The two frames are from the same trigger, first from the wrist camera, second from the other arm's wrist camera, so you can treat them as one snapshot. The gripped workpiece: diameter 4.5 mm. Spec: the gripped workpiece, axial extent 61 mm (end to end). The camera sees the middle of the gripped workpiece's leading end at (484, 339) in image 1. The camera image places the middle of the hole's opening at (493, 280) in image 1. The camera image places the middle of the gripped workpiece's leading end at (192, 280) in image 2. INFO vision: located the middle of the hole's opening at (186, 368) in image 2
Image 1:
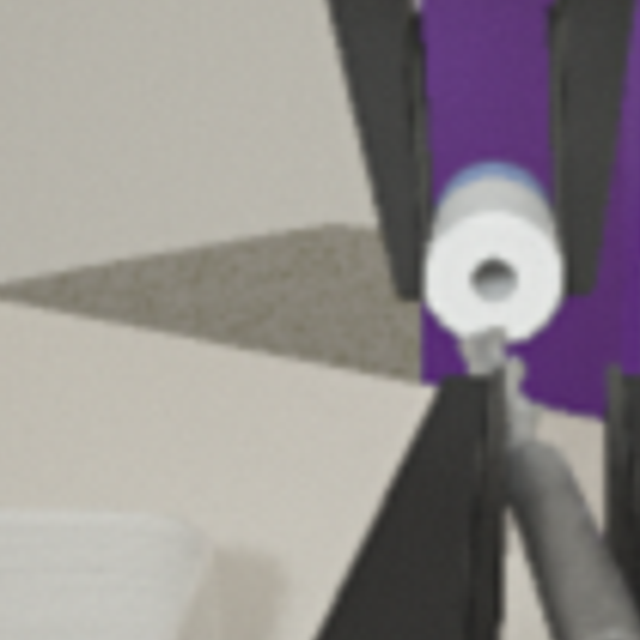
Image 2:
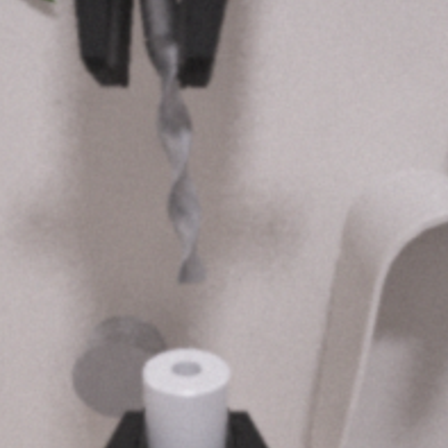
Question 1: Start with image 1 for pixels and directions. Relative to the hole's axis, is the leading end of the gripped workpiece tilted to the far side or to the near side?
far side
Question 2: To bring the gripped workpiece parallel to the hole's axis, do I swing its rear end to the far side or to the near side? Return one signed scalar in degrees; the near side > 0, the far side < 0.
-4
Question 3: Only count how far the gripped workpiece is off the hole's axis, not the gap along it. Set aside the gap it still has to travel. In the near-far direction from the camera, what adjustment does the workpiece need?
Move it nearer the camera.
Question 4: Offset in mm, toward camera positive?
-1.2 mm
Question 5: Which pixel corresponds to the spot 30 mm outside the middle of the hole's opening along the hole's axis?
(494, 394)
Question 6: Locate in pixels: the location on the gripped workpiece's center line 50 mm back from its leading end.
(576, 581)
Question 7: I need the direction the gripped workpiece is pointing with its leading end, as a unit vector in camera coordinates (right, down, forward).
[-0.13, -0.32, 0.94]
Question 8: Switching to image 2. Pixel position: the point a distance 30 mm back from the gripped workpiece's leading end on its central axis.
(166, 64)
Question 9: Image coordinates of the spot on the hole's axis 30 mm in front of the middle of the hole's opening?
(186, 168)
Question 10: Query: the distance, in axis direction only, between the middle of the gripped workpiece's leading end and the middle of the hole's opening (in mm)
13.9 mm
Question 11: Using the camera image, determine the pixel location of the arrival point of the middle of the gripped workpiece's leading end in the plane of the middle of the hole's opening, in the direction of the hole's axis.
(191, 365)
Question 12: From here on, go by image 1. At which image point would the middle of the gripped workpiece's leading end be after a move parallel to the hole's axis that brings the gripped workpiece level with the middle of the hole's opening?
(485, 292)
